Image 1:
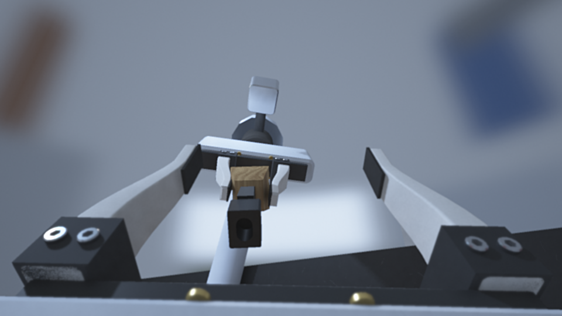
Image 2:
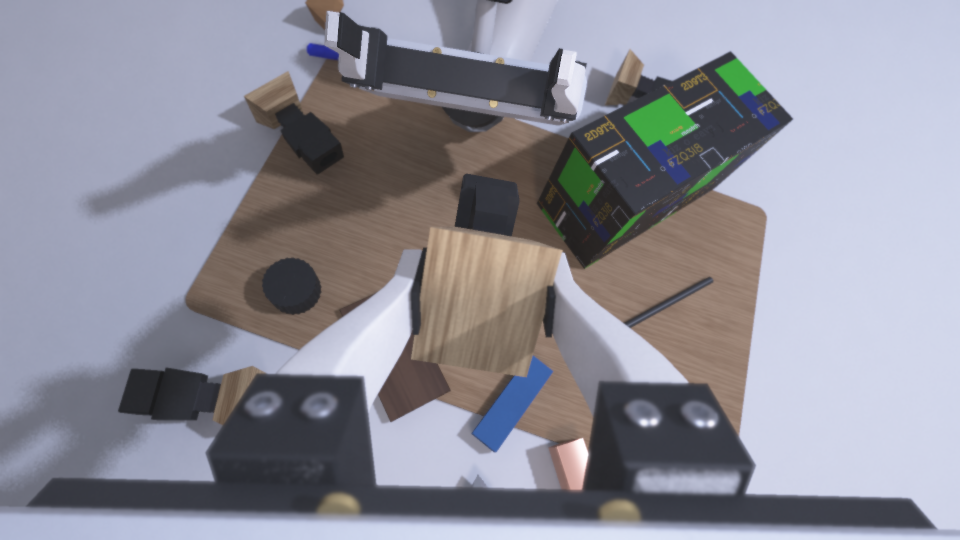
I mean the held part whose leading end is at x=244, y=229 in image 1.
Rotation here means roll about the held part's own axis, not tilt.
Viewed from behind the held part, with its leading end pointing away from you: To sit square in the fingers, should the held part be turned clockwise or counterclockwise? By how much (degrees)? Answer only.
9° counterclockwise
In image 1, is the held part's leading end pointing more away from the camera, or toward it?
Toward
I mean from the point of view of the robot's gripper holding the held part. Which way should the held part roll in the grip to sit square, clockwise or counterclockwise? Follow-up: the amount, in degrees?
9° counterclockwise
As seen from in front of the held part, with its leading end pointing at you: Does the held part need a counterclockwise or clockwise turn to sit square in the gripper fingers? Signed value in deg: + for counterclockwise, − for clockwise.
-9
